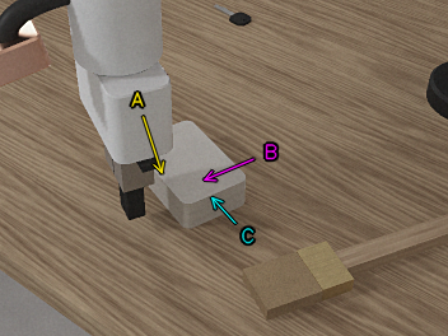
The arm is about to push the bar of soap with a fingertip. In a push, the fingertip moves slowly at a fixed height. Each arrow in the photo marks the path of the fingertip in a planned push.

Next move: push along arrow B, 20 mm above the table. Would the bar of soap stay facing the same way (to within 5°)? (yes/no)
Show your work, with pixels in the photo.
The push goes from (253, 159) to (204, 179).
In the photo, it goes mostly left.
The center of mass is at (187, 172). Projected to the push's height, it's at (187, 166).
The push's line passes below the center of mass.
Pushing left, below the center of mass, turns it clockwise.
Answer: no
